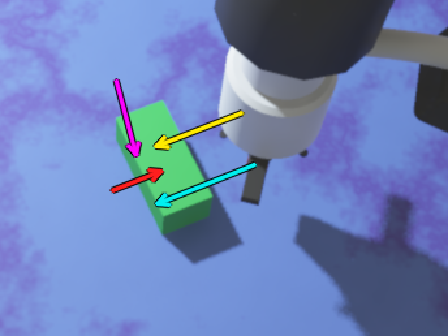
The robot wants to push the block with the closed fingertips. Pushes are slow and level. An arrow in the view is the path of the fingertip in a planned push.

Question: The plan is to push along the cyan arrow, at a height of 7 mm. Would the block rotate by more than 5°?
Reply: Yes.
